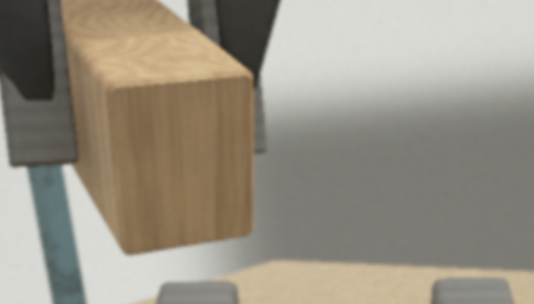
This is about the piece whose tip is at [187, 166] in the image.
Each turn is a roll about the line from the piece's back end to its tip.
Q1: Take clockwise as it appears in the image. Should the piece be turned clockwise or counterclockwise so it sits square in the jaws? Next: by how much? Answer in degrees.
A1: 4° clockwise
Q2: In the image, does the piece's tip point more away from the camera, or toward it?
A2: toward
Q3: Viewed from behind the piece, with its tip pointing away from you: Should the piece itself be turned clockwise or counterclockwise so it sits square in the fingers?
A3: counterclockwise
